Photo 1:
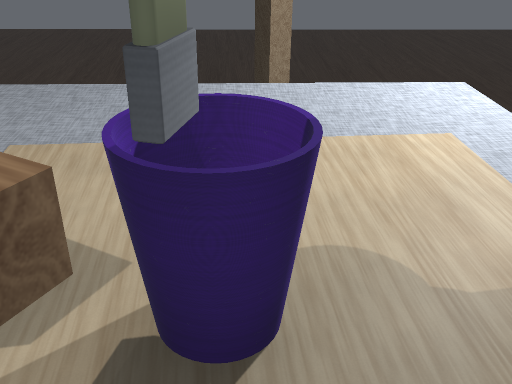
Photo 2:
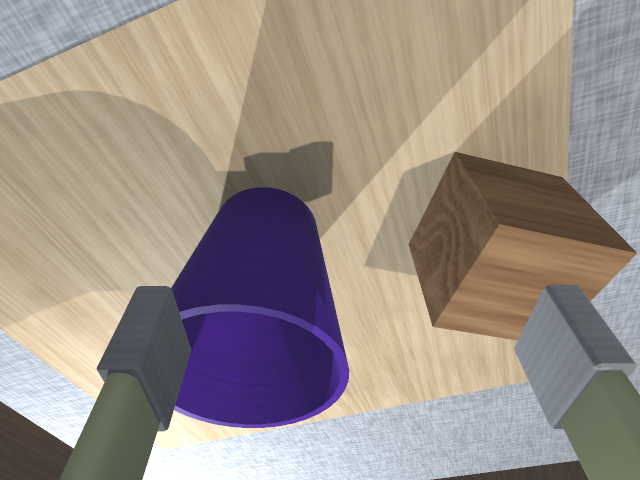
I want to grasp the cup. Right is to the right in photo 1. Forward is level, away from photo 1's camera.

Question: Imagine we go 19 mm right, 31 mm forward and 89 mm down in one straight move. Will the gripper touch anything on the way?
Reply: Yes
